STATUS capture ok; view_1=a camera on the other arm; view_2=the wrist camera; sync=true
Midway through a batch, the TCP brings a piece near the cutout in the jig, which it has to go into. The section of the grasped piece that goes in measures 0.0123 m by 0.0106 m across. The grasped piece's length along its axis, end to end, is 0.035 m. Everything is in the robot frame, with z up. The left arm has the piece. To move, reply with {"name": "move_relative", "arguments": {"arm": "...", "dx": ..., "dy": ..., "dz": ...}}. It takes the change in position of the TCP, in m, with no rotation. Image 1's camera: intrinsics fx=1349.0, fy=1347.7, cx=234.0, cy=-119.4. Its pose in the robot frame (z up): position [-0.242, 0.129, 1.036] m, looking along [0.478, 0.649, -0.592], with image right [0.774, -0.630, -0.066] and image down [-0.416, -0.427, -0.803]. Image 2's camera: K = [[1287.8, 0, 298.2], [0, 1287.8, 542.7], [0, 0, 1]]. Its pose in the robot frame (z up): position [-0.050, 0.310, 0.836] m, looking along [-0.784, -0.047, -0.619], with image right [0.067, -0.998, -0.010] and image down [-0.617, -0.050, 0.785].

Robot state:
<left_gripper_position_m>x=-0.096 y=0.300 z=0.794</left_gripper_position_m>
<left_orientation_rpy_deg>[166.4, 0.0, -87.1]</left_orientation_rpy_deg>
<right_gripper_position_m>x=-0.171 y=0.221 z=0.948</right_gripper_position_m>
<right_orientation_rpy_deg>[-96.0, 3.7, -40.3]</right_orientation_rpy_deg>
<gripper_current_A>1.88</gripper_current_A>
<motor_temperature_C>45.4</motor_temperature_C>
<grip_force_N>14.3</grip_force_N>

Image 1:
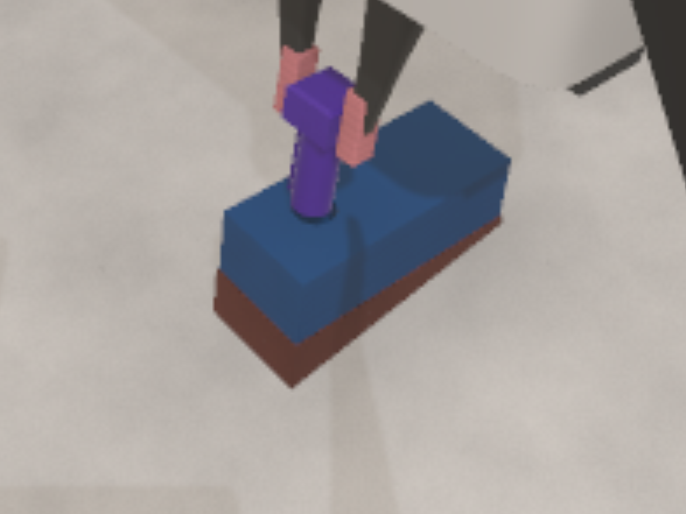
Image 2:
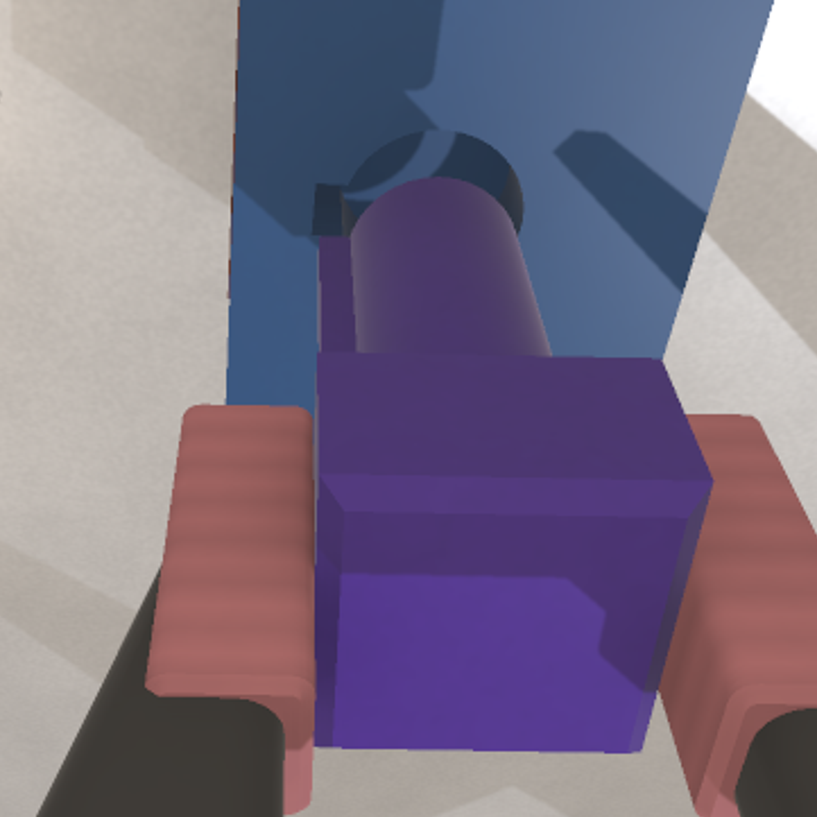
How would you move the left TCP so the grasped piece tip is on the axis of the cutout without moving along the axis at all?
{"name": "move_relative", "arguments": {"arm": "left", "dx": 0.001, "dy": 0.000, "dz": 0.000}}
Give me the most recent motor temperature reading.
45.4 C
